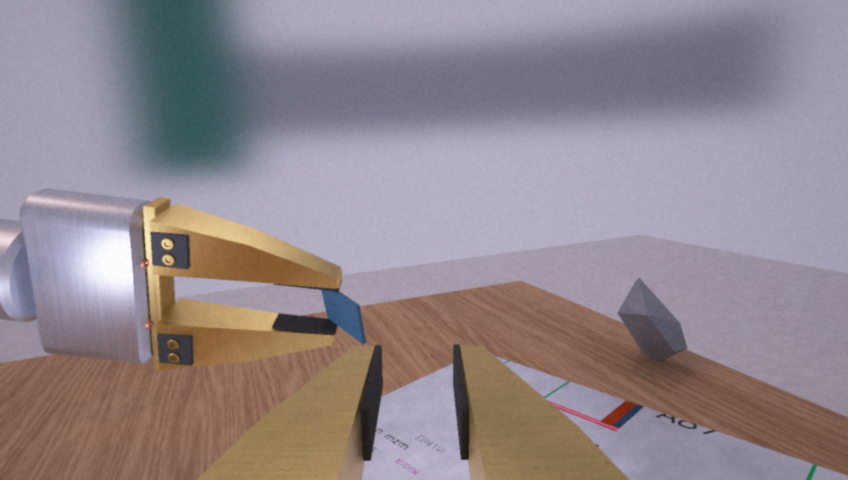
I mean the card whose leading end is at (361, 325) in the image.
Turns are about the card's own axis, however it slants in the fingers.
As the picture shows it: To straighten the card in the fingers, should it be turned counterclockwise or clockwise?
Clockwise
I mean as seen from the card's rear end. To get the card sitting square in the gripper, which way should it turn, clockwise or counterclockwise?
Counterclockwise
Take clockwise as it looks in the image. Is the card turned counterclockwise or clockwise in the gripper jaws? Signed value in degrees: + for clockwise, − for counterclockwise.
-15
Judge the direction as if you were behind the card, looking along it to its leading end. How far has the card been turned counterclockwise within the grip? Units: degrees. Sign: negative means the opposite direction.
-15
